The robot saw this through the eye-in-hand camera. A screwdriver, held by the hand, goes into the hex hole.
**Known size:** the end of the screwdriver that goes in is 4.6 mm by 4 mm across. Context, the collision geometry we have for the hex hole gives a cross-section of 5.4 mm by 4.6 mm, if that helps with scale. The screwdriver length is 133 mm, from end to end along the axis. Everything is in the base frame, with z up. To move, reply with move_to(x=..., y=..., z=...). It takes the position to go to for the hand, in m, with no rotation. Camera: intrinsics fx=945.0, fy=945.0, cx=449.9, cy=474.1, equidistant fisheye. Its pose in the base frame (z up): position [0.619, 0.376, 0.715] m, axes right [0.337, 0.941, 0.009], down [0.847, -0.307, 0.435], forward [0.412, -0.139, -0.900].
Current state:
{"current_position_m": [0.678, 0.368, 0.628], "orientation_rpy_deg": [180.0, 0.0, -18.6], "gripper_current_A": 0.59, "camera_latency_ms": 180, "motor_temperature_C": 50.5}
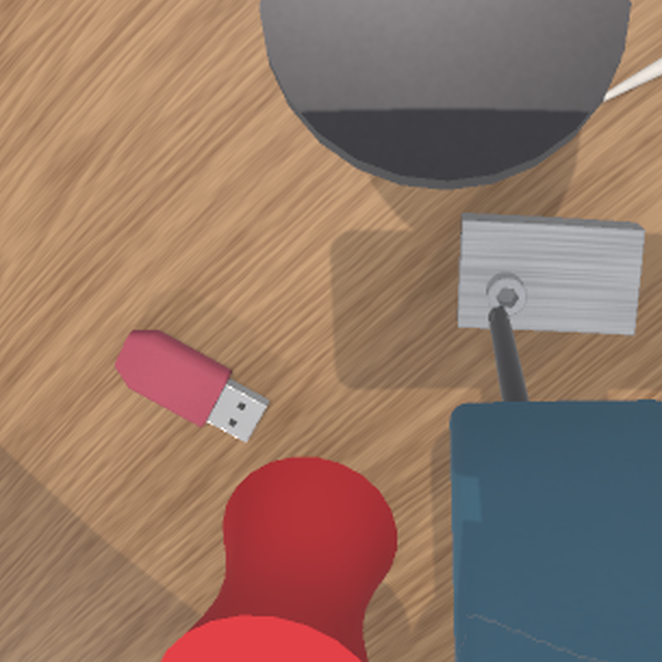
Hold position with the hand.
move_to(x=0.678, y=0.368, z=0.628)
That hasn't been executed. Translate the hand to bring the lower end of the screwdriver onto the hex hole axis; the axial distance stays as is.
move_to(x=0.677, y=0.371, z=0.628)
